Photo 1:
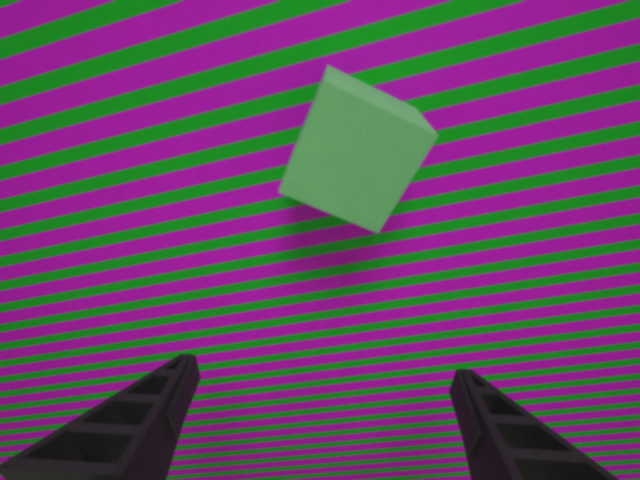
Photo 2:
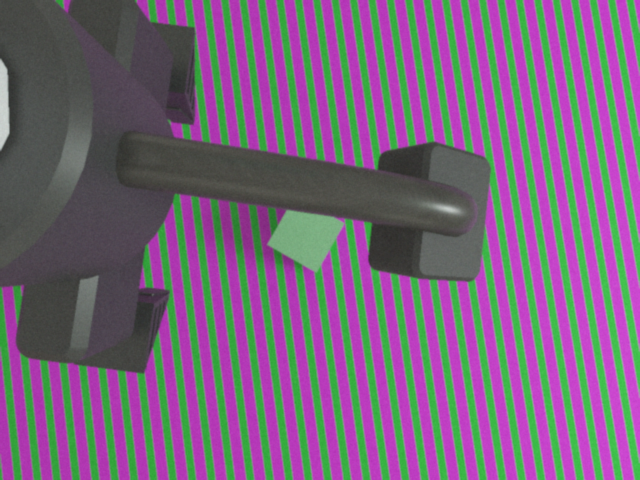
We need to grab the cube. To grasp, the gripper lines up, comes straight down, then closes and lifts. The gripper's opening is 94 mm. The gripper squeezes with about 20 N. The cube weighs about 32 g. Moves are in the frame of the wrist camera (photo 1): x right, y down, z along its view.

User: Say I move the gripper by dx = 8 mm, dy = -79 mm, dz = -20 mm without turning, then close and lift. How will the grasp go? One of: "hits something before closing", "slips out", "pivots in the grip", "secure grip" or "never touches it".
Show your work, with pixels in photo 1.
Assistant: Open fingertips: [202, 138] and [502, 149]
Their height above the table: 17 mm
Way in: clear.
The fingers overlap it by 16 mm from their tips.
Width at the pads: 40 mm
Once gripped, the pads press on it about 10° from head-on.
Weight: about 32 g
Center of mass: [352, 147], 1 mm horizontally from the middle of where it's gripped
The pads can hold that.
Answer: secure grip

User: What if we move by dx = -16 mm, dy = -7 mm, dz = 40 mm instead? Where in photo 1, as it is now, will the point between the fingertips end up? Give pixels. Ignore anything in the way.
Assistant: [289, 328]

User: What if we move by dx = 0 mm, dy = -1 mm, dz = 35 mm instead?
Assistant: [323, 343]

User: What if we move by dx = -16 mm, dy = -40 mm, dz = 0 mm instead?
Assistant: [279, 265]
